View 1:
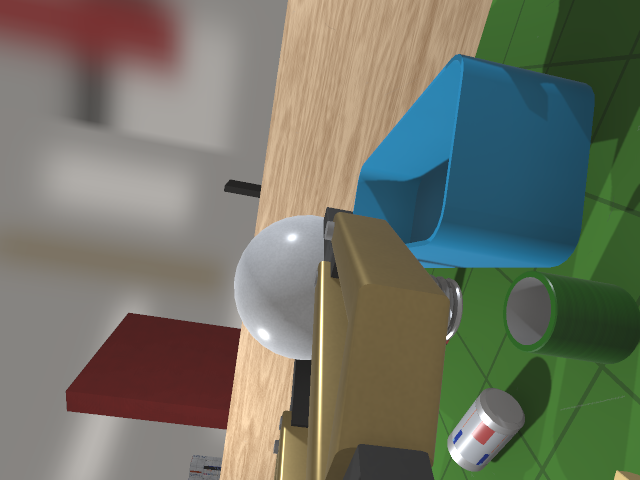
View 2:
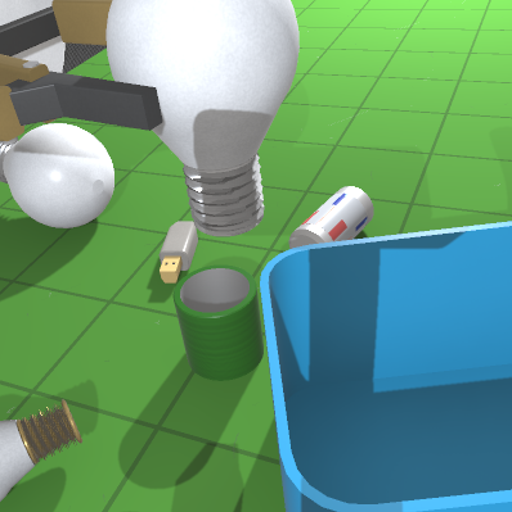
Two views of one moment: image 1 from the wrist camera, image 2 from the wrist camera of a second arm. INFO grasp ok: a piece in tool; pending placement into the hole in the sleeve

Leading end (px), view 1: x=448, y=309
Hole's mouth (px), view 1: x=526, y=310
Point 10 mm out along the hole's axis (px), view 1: x=502, y=306
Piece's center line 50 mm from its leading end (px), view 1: x=328, y=289
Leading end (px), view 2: x=228, y=217
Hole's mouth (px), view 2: x=214, y=289
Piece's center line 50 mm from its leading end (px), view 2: x=208, y=76
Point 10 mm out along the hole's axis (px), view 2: x=211, y=268
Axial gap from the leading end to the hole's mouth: 28 mm
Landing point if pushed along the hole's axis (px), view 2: x=237, y=279
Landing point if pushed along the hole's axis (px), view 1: x=511, y=319
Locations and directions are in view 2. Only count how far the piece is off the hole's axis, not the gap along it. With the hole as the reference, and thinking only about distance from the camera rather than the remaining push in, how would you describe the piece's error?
Further from the camera than the target
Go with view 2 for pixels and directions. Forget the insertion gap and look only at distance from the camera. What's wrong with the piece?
Too far from the camera.
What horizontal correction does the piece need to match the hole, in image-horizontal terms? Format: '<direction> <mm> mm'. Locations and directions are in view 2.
left 9 mm
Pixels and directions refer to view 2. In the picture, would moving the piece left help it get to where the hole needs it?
Yes
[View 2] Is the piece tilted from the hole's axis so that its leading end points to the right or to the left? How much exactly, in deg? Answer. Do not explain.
0 degrees
